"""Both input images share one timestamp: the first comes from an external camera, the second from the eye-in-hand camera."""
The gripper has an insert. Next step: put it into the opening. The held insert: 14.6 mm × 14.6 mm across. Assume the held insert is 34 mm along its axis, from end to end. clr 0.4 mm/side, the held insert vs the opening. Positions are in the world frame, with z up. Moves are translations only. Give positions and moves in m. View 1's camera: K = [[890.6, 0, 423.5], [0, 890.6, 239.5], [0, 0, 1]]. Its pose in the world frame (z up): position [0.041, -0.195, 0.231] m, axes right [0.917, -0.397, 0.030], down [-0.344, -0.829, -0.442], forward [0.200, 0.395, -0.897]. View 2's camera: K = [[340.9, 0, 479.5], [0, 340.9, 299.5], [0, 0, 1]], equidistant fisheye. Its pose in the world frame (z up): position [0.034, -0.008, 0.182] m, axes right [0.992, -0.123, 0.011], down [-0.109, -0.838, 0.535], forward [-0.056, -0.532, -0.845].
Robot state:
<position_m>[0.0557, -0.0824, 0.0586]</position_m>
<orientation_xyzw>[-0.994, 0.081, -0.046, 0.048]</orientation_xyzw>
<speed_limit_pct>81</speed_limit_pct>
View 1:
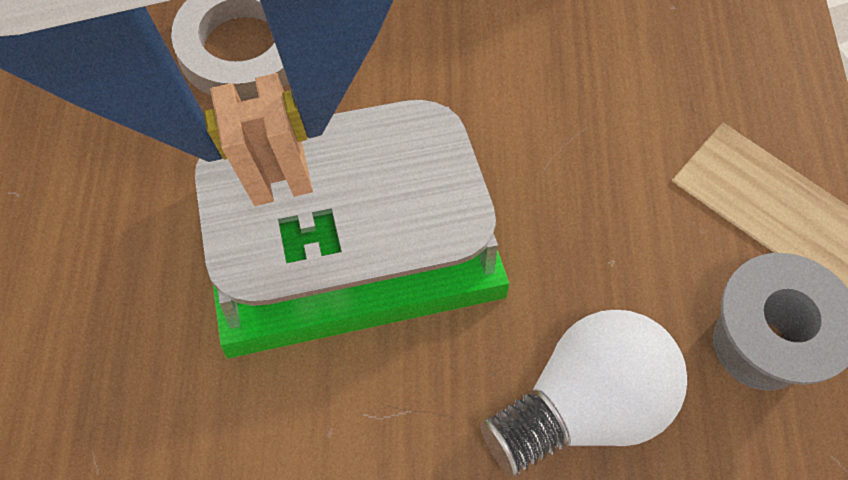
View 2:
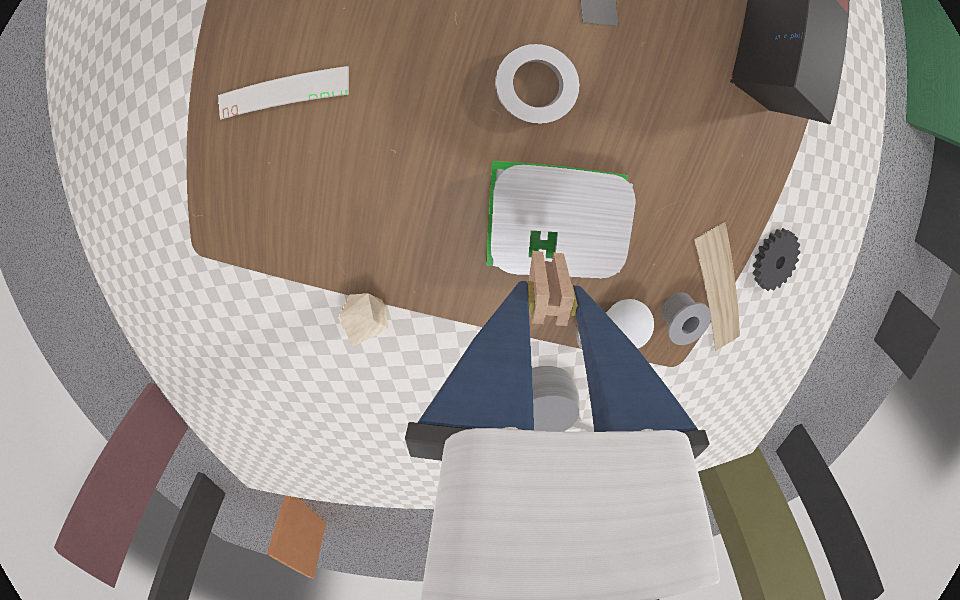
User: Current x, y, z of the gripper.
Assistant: [0.0557, -0.0824, 0.0586]
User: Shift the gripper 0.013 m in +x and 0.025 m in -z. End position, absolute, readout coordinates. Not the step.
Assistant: [0.0687, -0.0824, 0.0336]
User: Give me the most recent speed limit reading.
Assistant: 81%
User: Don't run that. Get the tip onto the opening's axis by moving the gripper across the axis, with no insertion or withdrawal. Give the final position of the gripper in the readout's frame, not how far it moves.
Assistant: [0.0605, -0.0812, 0.0583]
